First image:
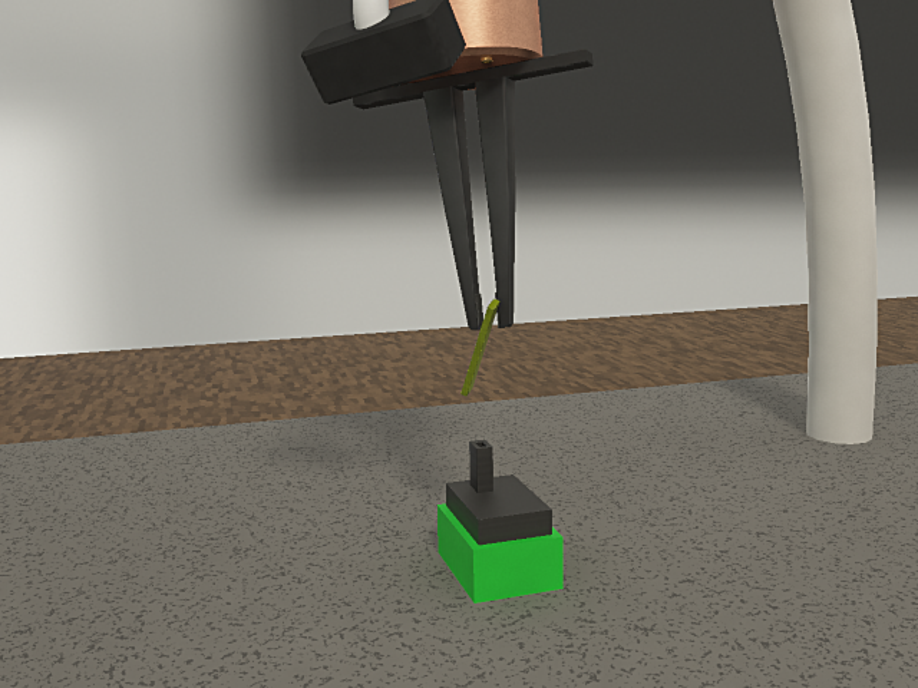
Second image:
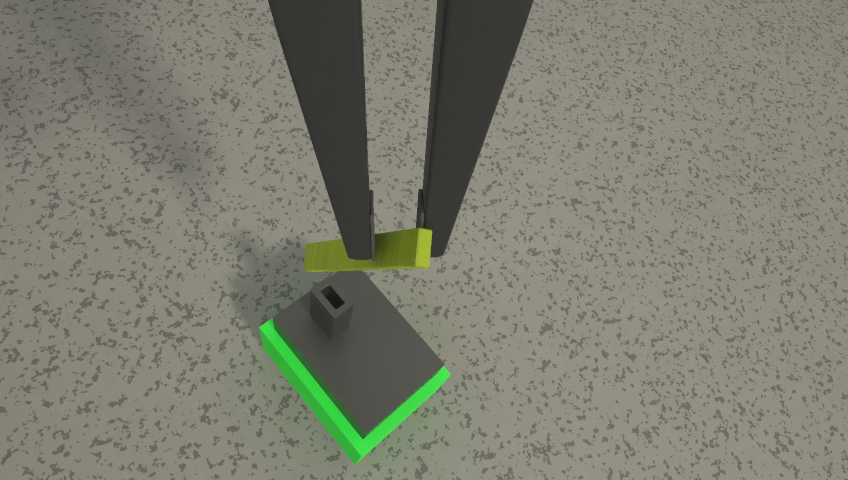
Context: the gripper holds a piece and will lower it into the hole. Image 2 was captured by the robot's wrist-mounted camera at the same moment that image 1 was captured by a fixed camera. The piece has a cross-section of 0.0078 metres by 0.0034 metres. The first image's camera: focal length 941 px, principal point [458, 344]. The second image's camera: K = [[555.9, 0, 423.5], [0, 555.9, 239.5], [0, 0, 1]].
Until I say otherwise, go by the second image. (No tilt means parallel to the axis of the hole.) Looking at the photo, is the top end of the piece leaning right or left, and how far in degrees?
Right, 24°
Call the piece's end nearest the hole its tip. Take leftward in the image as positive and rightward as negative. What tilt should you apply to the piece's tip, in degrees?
-24°
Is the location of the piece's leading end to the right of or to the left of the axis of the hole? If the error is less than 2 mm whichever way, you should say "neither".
Left
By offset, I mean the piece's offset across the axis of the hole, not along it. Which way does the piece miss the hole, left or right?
left
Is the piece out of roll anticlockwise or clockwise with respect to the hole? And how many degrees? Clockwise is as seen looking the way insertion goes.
Clockwise, 39 degrees
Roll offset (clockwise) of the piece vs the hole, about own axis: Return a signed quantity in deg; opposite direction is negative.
+39
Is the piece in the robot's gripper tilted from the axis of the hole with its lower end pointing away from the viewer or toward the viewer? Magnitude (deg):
Away, 22 degrees
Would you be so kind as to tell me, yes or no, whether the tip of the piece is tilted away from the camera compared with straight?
Yes
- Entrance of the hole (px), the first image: [480, 444]
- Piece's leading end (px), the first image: [466, 391]
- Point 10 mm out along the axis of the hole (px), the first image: [480, 424]
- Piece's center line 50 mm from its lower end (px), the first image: [490, 315]
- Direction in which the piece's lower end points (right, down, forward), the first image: [-0.21, 0.74, 0.64]
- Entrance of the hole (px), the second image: [332, 296]
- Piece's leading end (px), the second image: [309, 257]
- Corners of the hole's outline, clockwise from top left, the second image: [320, 290], [329, 284], [344, 302], [335, 308]
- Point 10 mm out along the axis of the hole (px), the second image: [334, 284]
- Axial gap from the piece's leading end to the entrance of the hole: 26.3 mm
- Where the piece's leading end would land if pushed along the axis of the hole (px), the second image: [308, 293]
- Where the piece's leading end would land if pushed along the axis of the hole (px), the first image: [467, 442]
